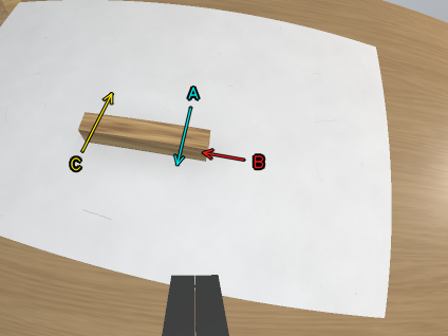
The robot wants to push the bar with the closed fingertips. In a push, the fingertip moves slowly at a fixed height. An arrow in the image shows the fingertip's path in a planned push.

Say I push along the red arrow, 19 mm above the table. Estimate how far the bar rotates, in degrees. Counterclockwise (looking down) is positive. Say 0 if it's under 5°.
0
